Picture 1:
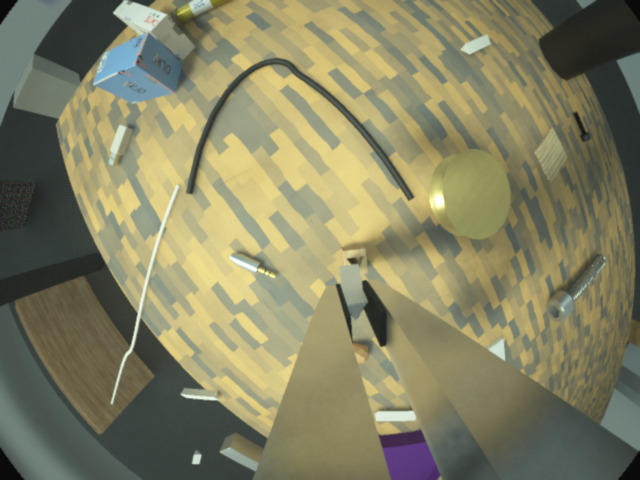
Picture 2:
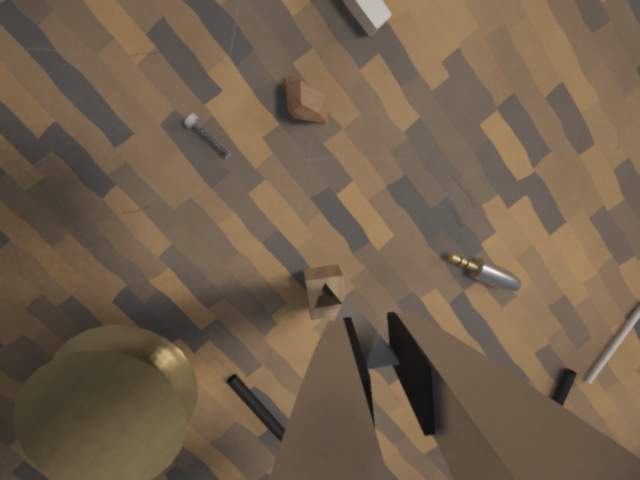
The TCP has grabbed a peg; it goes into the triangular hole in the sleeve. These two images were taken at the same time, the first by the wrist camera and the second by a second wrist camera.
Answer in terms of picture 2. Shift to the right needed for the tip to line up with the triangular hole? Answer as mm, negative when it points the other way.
-6
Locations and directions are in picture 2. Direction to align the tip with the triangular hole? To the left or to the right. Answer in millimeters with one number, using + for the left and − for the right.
+6
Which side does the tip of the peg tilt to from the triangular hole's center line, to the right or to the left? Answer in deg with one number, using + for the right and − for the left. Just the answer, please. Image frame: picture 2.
-5
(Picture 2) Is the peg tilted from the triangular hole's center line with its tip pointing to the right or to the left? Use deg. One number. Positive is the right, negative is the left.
-5
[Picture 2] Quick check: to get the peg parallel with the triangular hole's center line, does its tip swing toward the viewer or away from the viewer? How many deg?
8 deg toward
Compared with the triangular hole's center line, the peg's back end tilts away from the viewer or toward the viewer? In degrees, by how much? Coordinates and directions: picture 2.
8 deg toward
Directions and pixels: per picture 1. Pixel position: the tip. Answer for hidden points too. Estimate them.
x=349, y=269
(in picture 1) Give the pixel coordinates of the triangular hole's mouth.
x=355, y=262
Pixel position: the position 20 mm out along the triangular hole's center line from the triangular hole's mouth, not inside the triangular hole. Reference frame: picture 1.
x=360, y=270
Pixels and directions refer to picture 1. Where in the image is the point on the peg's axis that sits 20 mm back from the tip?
x=351, y=284
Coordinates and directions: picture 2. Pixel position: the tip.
x=347, y=311
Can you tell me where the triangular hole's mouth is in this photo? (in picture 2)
x=327, y=298
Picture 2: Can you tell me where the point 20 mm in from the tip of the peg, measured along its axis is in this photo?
x=359, y=327
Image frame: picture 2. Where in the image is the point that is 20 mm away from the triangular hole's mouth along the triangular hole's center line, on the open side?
x=333, y=319
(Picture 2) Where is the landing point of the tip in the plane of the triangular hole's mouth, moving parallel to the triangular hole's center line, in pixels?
x=341, y=296
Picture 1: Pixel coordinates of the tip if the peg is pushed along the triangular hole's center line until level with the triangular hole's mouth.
x=346, y=263
